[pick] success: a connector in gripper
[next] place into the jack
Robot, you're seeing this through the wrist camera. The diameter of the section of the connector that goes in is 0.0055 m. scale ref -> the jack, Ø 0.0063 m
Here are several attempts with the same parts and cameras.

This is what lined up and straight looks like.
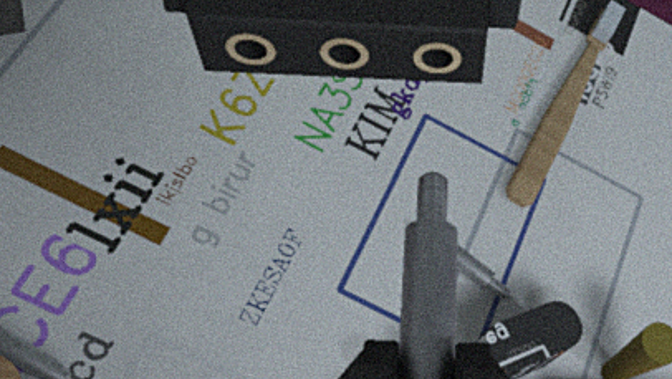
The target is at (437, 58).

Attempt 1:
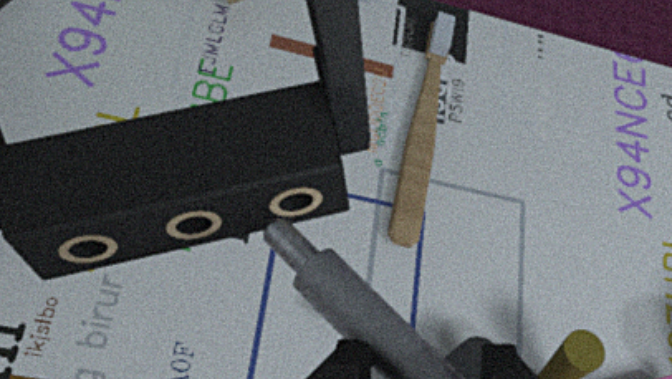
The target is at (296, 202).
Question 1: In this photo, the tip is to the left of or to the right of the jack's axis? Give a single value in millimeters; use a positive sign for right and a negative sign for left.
-5.0
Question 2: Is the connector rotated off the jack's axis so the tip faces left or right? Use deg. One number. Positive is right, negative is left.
-28.6
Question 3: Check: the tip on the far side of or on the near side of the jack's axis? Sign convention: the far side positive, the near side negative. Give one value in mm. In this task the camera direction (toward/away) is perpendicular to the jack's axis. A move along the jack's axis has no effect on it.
0.5
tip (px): (272, 226)

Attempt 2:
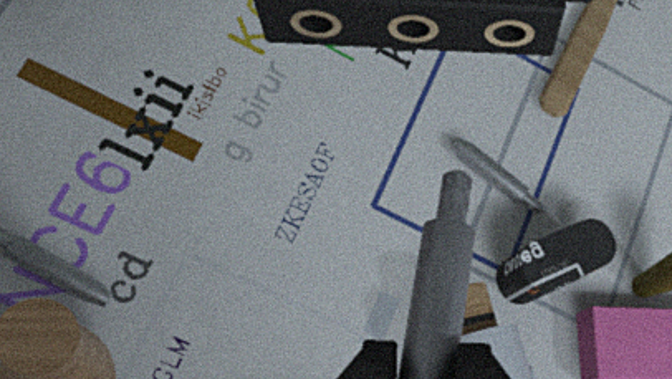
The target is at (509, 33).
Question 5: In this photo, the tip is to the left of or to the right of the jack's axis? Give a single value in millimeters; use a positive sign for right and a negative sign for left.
-8.9
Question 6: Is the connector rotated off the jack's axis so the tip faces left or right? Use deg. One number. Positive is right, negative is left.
6.2
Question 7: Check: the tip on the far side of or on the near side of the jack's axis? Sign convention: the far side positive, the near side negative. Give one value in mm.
2.2
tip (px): (457, 174)

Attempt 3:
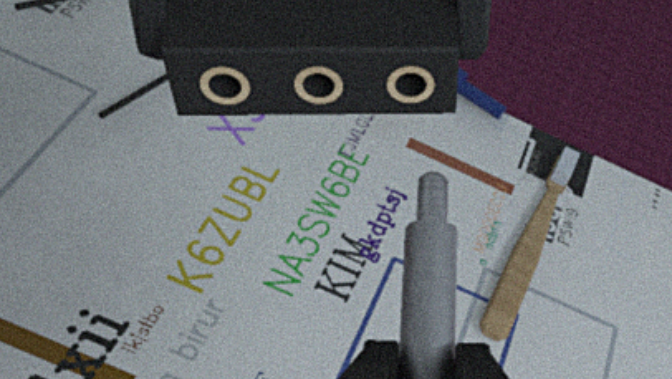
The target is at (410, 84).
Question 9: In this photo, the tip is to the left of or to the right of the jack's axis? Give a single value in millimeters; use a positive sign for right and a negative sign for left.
3.3
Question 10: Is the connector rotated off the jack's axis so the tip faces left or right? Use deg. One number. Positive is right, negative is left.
4.5
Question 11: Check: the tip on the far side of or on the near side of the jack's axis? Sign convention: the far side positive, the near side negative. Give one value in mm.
1.3
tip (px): (433, 177)

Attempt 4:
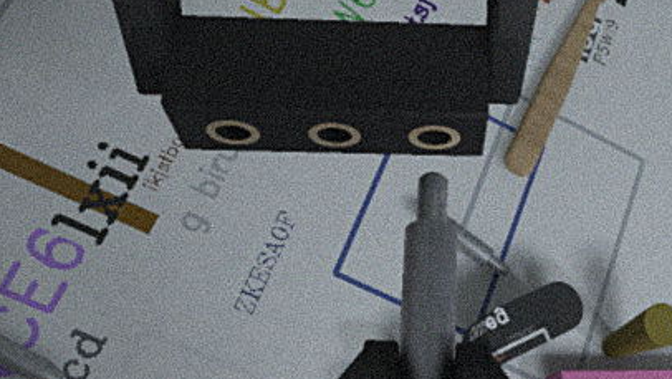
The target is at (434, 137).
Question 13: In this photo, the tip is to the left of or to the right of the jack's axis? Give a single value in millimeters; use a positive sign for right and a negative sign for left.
-0.2
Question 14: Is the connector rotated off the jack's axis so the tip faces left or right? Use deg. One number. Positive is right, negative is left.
1.1
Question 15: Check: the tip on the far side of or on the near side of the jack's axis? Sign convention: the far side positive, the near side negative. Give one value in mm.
3.6
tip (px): (433, 177)

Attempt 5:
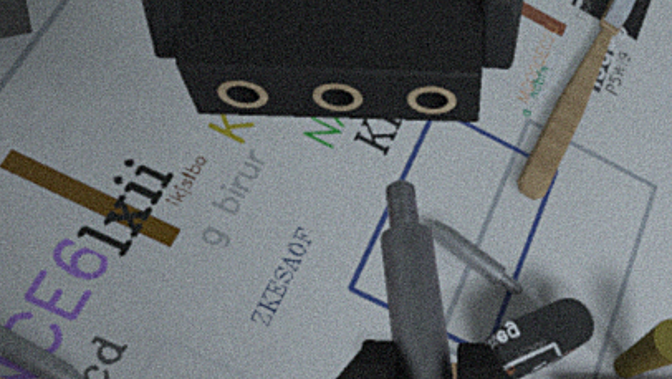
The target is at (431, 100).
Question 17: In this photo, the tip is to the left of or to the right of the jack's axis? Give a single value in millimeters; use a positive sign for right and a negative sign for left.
-5.4
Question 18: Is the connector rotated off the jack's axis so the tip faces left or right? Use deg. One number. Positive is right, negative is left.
-8.8
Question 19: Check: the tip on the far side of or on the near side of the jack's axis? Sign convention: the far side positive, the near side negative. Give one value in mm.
1.4
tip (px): (399, 185)

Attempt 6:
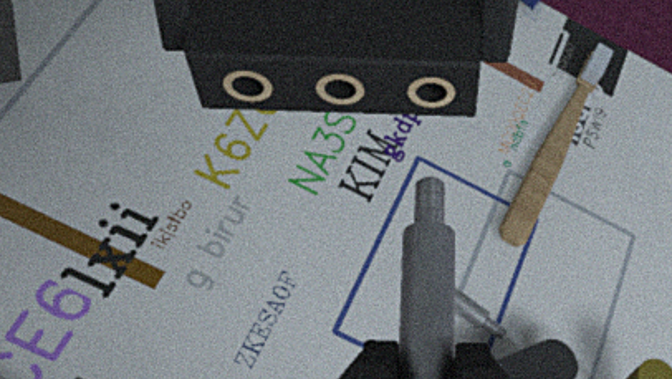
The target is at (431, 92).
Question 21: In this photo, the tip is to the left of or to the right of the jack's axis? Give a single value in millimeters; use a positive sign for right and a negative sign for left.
0.0
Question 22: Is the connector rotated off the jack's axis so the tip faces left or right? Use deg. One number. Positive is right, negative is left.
0.0
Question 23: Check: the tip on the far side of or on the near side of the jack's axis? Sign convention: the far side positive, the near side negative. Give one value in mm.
-2.4
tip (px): (429, 181)

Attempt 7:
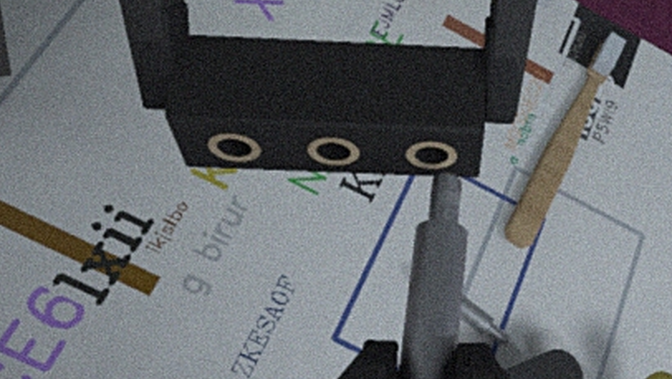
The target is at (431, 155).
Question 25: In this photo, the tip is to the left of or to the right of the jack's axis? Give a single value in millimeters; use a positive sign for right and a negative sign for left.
3.0
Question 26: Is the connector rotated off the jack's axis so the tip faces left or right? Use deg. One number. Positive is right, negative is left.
4.1
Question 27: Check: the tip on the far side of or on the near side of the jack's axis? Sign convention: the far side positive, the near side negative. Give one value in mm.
0.0
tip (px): (447, 177)
